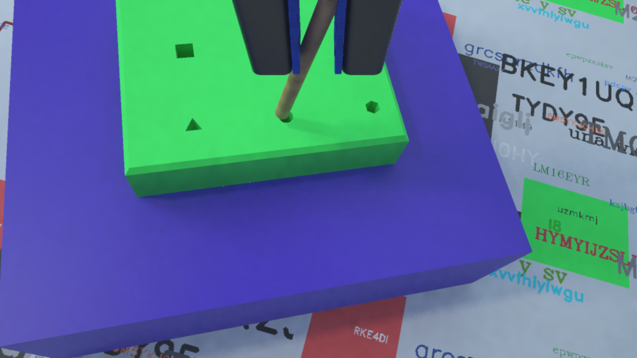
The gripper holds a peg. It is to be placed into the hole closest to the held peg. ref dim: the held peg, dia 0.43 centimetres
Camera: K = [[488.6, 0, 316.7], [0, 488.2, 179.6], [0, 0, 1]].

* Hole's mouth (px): [286, 116]
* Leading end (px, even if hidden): [281, 113]
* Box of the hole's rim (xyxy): [278, 110, 293, 122]
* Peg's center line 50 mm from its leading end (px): [322, 16]
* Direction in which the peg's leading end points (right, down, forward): [-0.24, 0.28, 0.93]
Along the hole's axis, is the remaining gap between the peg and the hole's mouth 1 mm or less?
No
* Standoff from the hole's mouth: 4.9 mm
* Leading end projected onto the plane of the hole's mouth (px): [280, 121]
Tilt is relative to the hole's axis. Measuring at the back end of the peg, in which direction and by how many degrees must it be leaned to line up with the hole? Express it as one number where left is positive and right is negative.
+7.2°
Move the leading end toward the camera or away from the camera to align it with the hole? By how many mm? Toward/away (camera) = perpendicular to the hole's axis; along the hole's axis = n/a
Away, 2.3 mm
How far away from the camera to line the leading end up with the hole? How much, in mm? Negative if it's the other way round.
2.3
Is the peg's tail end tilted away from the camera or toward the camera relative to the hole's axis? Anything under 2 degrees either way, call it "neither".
Toward
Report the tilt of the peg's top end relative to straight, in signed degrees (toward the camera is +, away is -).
+6.5°
